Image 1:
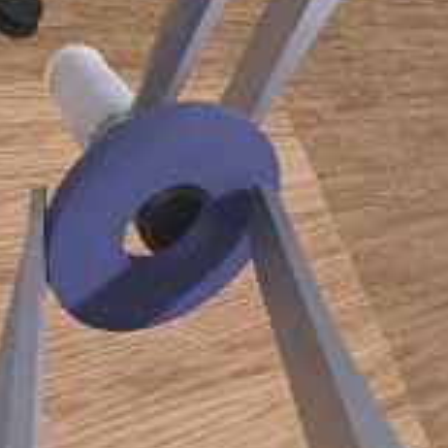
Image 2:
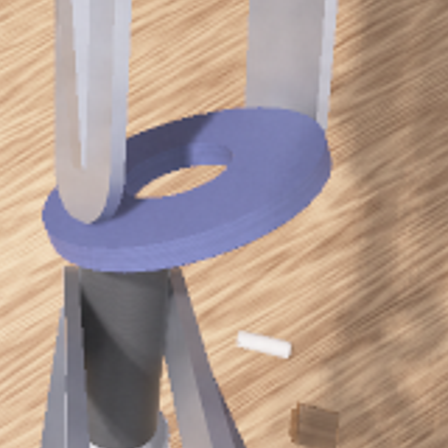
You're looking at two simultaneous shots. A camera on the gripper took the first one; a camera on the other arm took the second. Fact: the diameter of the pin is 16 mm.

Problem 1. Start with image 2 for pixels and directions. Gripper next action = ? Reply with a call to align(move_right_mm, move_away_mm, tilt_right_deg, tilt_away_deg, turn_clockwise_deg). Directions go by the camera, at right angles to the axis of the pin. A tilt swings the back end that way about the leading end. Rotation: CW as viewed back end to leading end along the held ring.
align(-9.1, 1.4, 21, -4, 0)
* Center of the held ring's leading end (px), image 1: [159, 213]
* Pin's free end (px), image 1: [180, 224]
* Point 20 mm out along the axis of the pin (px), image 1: [215, 274]
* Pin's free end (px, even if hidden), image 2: [126, 226]
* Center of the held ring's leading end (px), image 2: [184, 191]
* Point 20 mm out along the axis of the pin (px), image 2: [131, 119]
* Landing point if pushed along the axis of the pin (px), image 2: [180, 236]
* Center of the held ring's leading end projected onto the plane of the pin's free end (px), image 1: [147, 195]
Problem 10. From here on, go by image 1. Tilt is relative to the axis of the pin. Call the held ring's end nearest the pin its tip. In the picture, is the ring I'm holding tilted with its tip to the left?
Yes
